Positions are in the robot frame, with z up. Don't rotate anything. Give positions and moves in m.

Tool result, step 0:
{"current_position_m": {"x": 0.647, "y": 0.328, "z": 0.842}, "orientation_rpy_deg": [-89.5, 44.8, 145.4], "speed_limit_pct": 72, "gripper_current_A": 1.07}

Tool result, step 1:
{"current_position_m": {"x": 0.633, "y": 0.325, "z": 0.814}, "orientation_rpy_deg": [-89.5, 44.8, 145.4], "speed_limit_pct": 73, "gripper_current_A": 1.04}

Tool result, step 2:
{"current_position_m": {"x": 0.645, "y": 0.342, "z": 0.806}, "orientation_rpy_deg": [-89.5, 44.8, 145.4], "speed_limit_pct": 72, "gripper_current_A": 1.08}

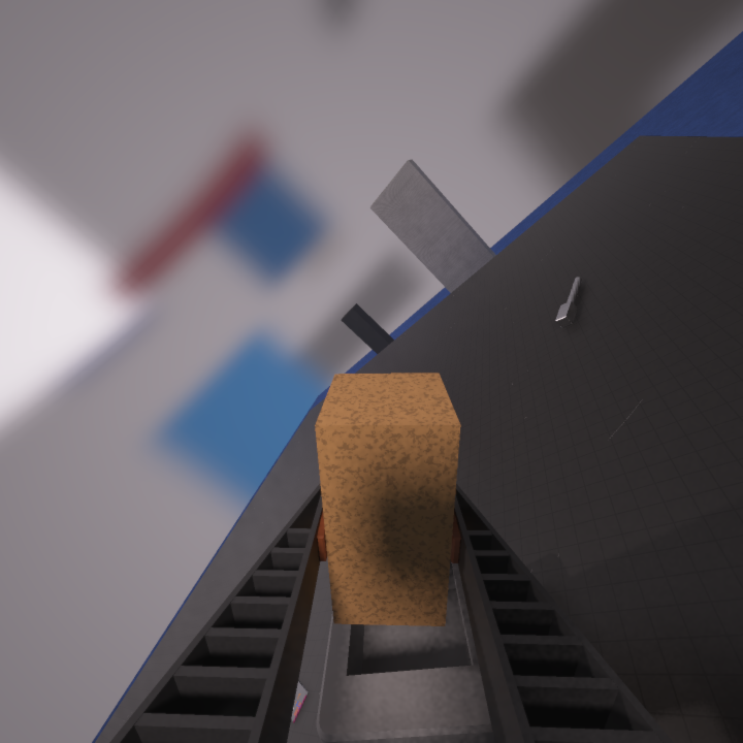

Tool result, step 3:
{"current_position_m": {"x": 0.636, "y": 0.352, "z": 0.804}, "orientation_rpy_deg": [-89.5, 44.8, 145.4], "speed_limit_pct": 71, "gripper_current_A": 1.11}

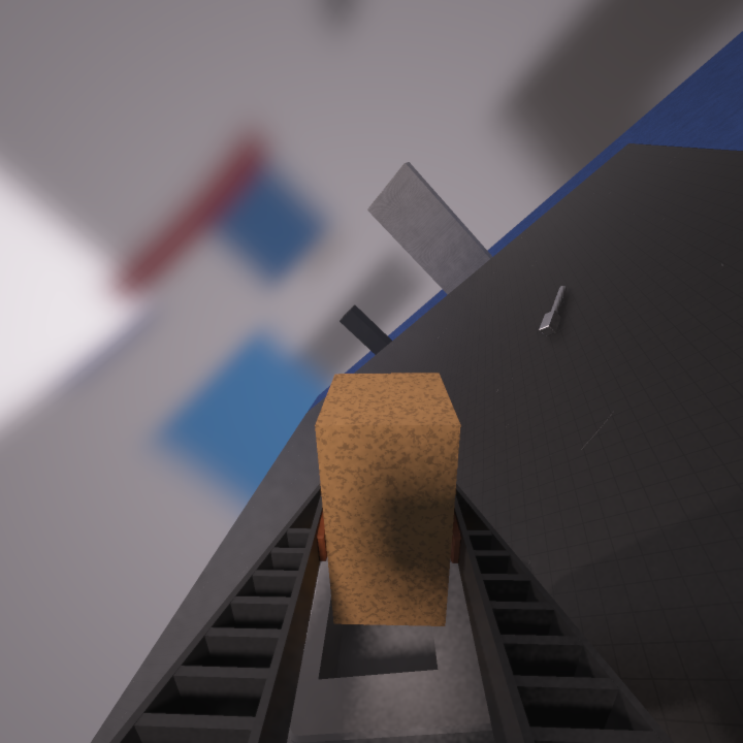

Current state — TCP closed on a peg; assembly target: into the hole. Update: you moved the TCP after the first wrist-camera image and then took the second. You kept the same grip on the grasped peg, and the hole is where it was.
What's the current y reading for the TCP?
0.352
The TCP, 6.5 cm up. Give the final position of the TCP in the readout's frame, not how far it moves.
{"x": 0.636, "y": 0.352, "z": 0.869}
